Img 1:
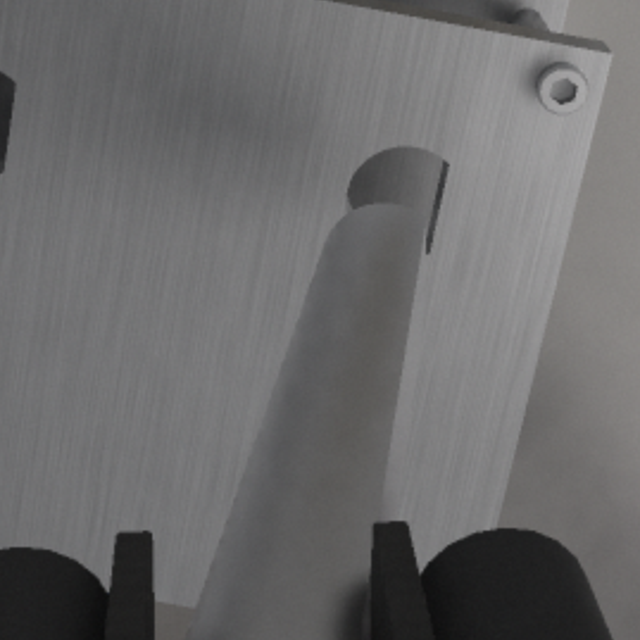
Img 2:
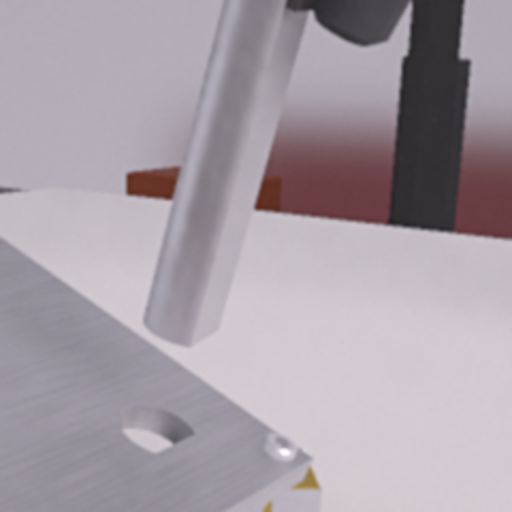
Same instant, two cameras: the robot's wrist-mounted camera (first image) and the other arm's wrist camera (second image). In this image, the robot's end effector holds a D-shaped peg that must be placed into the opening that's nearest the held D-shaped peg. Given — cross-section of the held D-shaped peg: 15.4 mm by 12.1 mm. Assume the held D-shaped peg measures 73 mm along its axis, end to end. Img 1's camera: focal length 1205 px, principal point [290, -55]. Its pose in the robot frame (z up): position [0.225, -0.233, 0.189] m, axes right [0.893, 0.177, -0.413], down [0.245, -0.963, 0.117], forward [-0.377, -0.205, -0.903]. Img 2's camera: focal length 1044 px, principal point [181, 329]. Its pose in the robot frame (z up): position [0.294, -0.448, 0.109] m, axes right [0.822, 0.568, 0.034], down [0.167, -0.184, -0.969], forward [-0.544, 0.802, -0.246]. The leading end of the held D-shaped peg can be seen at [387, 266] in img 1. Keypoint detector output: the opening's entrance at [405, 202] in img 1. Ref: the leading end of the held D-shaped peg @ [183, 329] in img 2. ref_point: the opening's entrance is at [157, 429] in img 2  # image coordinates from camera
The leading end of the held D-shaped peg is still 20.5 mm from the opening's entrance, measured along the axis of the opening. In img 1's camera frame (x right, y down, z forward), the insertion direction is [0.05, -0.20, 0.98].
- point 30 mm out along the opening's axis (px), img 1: [417, 316]
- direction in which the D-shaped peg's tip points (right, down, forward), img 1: [0.17, -0.17, 0.97]
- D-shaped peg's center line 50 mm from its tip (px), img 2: [257, 56]
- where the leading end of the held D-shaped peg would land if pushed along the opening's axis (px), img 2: [147, 419]
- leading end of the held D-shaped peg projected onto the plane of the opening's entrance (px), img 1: [382, 195]

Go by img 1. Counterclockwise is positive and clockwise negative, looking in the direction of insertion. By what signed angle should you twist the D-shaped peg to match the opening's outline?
-9.9°

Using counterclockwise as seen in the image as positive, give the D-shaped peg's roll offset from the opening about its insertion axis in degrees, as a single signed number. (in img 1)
9.9

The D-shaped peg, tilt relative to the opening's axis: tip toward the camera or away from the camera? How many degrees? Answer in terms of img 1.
away, 2.1 degrees

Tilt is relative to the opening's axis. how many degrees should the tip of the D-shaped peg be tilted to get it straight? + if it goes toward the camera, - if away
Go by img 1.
+2.1°

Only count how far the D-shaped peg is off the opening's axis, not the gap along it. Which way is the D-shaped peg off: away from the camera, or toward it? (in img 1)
toward

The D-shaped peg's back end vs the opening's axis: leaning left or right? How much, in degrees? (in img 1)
left, 7.0 degrees

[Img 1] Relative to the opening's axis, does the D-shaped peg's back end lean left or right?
left
